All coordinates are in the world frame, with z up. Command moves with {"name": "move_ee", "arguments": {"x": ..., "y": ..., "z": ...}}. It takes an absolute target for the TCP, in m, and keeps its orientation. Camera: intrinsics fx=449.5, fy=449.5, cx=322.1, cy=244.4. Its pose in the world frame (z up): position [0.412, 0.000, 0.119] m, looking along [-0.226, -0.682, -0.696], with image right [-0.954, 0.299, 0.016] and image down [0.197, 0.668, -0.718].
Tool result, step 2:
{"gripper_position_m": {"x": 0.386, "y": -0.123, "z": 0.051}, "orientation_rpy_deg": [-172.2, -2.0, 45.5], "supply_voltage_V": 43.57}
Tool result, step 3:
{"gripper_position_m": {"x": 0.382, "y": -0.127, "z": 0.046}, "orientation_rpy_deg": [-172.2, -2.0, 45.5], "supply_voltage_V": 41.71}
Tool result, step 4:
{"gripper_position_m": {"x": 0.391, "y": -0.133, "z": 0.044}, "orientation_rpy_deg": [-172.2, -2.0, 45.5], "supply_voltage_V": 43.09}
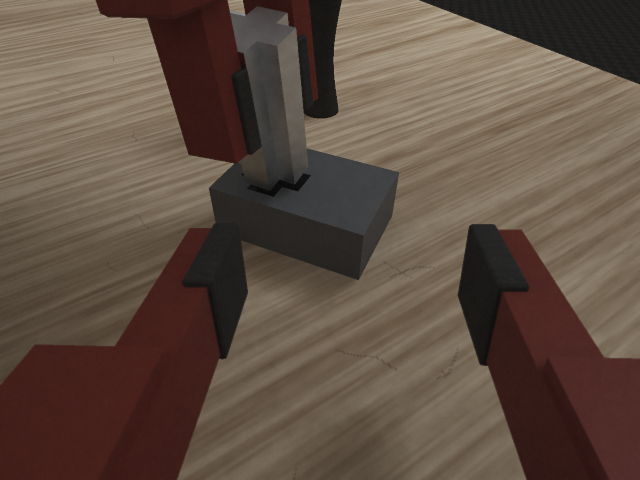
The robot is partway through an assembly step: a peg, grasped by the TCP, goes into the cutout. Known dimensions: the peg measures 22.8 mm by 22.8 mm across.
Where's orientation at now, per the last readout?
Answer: [-172.2, -2.0, 45.5]
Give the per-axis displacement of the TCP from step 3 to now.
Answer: {"x": 0.009, "y": -0.006, "z": -0.002}
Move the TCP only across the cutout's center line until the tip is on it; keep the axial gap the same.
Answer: {"name": "move_ee", "arguments": {"x": 0.391, "y": -0.132, "z": 0.044}}
